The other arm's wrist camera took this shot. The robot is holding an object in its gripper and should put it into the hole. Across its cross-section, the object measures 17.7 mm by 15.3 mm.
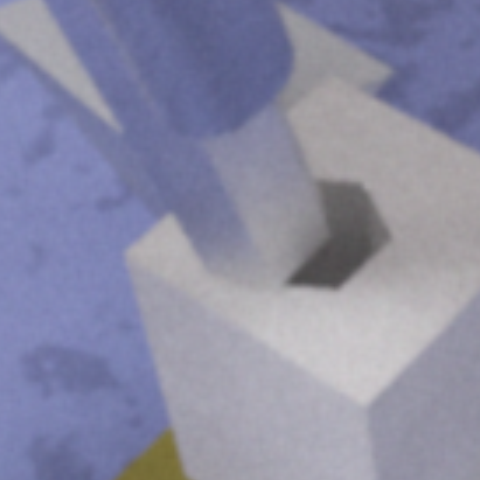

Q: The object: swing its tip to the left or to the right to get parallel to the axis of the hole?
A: left
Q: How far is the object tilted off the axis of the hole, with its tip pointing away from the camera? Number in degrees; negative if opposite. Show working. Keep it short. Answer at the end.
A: If it were straight, the object would be seen about 43° from end-on
It's seen about 32° from end-on
Its top leans 43 - 32 = 11° nearer to the camera, so its tip points further from the camera
=> +11
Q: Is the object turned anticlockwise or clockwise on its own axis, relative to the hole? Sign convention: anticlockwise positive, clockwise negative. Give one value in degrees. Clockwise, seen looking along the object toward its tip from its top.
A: -7
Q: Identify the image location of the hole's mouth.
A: (310, 231)
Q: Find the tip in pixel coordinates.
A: (262, 225)
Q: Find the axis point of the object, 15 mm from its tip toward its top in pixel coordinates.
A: (229, 162)
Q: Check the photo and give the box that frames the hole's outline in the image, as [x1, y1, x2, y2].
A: [232, 177, 389, 289]
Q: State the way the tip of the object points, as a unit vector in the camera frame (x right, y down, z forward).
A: [0.16, 0.46, 0.88]
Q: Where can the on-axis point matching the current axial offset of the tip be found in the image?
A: (307, 210)
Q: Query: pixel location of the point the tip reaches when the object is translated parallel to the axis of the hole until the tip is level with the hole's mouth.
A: (266, 246)
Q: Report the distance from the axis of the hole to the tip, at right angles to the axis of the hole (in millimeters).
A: 5.8 mm
